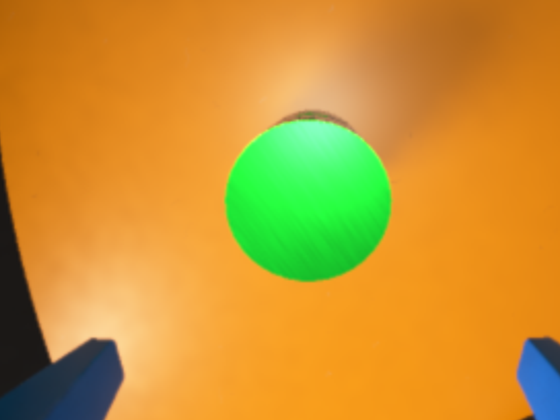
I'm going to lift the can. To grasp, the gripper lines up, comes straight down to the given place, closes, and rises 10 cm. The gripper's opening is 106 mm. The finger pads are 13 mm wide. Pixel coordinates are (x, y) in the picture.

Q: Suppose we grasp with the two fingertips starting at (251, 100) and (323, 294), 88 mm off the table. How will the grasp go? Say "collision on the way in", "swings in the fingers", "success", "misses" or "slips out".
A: success
